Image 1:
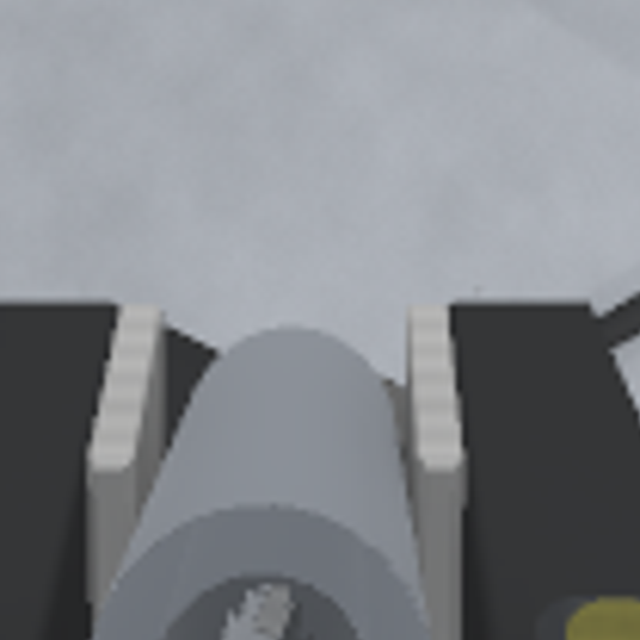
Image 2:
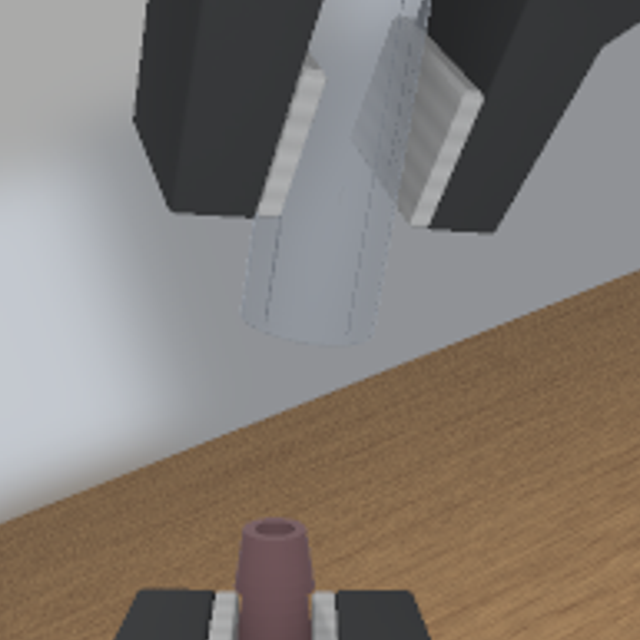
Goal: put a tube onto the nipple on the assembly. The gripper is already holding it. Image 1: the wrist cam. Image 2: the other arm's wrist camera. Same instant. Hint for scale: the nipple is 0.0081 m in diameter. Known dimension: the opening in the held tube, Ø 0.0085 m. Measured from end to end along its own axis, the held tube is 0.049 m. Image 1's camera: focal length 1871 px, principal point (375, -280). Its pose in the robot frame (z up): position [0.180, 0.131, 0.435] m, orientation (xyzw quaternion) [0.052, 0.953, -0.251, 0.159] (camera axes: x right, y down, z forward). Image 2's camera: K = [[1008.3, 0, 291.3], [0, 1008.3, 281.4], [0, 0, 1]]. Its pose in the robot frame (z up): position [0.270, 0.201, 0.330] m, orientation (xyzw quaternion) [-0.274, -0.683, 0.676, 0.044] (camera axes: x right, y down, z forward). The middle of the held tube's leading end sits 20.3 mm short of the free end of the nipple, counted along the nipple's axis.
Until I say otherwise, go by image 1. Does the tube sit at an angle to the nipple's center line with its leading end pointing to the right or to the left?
left

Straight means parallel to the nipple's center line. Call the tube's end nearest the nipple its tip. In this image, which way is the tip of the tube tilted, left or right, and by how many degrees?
Left, 5 degrees

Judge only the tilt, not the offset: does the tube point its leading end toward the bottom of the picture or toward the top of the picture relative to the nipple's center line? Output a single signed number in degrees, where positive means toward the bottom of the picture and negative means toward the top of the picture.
-10

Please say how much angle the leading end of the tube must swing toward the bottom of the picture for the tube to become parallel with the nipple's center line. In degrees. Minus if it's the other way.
10

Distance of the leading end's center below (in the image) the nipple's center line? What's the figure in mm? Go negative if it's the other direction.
-1

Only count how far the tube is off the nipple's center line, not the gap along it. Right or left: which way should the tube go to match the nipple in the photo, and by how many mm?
Left, 4 mm

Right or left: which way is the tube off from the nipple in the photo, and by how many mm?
Right, 4 mm
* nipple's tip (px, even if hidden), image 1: (265, 444)
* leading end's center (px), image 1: (290, 437)
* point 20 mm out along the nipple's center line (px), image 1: (230, 450)
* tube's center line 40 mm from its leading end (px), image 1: (268, 623)
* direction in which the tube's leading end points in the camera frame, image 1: [-0.02, 0.18, 0.98]
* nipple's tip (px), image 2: (274, 528)
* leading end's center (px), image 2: (306, 325)
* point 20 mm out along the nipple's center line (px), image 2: (274, 331)
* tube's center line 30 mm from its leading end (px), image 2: (354, 19)
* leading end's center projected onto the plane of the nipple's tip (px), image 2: (306, 520)
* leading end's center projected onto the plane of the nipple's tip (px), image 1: (318, 433)

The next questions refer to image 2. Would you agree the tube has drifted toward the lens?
No

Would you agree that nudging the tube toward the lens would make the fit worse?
No

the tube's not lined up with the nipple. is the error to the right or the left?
to the right

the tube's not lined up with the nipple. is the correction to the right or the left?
to the left
